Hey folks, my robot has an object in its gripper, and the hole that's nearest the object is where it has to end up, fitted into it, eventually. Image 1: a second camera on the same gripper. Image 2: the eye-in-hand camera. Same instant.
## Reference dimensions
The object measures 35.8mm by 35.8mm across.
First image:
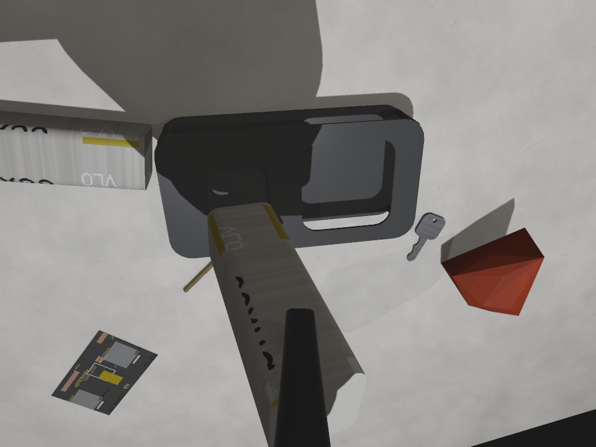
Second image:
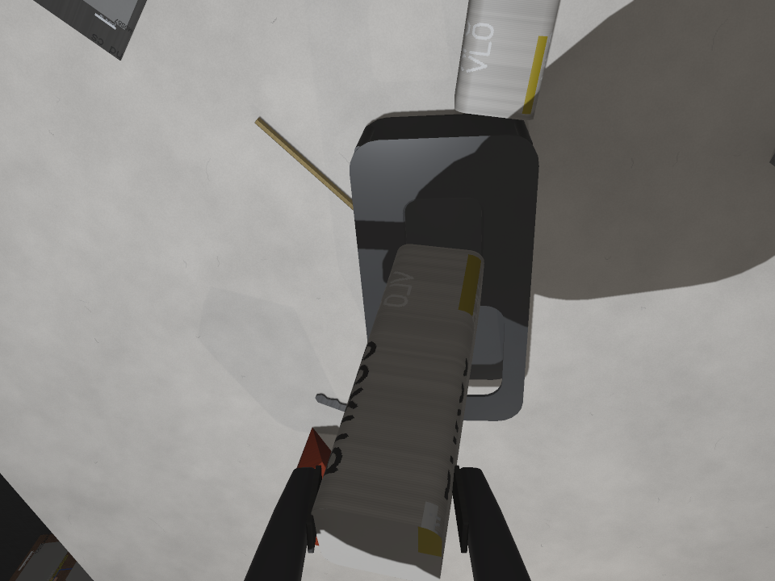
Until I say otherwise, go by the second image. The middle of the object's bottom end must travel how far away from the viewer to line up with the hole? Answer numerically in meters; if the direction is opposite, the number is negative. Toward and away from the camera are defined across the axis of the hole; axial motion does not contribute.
0.0009
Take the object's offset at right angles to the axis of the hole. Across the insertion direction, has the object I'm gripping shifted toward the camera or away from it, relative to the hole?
It has shifted toward the camera.
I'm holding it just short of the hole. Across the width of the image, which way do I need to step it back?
To the right.
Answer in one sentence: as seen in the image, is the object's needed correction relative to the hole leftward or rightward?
Its needed correction is rightward.
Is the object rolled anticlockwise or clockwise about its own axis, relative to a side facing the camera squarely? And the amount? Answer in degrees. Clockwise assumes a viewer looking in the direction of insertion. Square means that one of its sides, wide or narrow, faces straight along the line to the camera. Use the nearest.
anticlockwise, 8.5°
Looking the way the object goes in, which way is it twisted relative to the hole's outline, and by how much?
Clockwise, 3.5°
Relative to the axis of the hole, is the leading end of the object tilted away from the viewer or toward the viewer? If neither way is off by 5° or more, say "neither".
toward
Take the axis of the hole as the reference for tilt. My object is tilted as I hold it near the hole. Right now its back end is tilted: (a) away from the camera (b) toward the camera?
a
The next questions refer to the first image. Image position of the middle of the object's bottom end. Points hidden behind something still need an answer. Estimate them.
(240, 232)
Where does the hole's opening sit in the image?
(239, 196)
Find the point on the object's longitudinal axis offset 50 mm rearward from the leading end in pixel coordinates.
(266, 292)
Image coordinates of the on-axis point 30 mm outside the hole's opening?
(240, 217)
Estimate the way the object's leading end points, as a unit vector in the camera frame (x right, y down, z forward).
[-0.34, -0.55, 0.76]
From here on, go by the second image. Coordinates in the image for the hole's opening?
(443, 235)
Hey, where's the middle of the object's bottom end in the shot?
(439, 280)
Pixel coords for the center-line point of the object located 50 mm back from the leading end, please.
(418, 371)
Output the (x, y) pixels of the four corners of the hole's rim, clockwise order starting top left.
(403, 201), (482, 199), (481, 267), (407, 268)
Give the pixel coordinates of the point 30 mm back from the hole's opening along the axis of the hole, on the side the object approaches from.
(442, 264)
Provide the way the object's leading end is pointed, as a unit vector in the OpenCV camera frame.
[0.22, -0.66, 0.72]
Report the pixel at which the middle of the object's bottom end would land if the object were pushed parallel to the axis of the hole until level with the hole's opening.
(441, 233)
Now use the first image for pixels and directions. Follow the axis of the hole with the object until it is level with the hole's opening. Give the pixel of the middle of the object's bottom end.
(237, 198)
